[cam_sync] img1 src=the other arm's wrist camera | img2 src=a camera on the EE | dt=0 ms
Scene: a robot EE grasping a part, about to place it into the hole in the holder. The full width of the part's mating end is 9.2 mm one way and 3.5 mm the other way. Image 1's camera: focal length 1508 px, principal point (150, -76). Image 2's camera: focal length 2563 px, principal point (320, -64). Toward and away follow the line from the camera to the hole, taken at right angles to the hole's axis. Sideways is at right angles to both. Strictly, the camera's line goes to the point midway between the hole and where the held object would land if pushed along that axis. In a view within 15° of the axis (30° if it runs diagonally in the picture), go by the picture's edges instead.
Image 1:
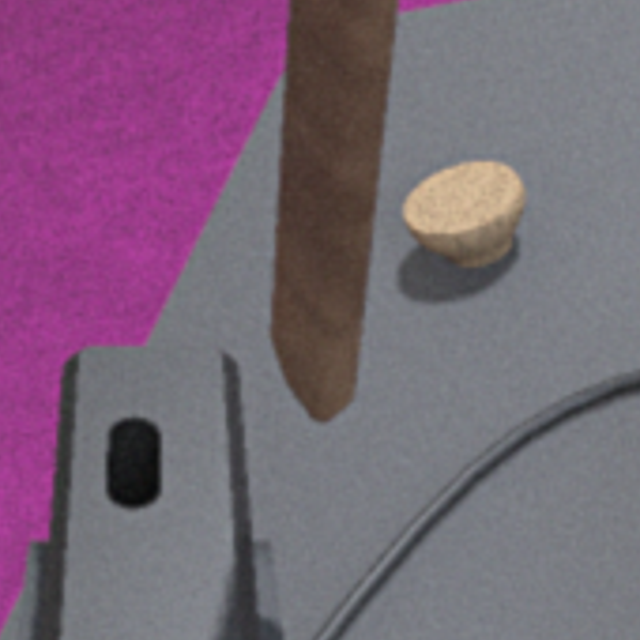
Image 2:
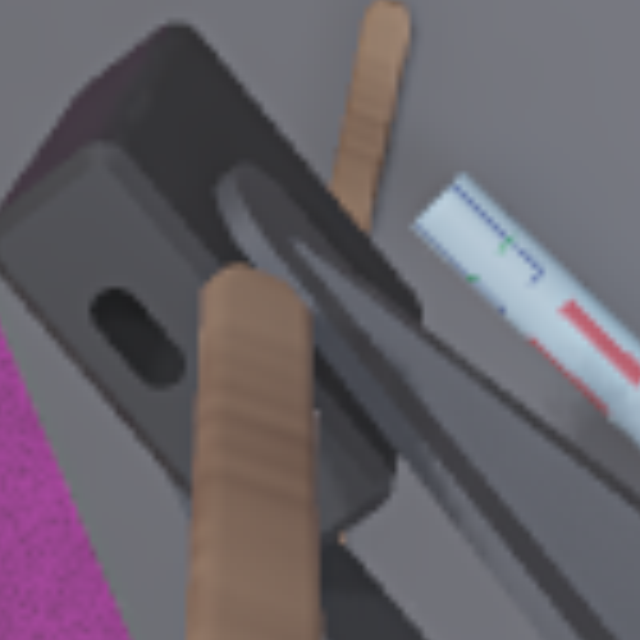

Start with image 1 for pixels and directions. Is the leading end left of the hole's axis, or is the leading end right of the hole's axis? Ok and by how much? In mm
right, 14 mm

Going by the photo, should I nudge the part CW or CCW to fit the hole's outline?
Nudge it 28° CW.

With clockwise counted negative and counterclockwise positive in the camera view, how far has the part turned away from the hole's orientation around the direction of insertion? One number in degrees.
+28°

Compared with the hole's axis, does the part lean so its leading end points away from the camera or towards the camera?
away
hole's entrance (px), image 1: (133, 461)
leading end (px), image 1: (309, 395)
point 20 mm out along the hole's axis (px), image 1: (132, 258)
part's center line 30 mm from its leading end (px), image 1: (332, 111)
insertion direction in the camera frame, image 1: [0.00, 0.91, 0.41]
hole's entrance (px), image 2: (138, 338)
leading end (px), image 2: (257, 282)
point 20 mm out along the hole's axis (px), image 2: (95, 433)
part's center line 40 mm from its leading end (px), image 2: (254, 576)
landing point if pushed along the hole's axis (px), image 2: (268, 251)
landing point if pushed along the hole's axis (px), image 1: (305, 468)

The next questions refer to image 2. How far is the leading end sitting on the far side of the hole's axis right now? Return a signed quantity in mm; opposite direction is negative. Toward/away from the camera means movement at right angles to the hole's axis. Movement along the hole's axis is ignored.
-12

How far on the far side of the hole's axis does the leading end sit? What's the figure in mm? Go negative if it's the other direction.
-12
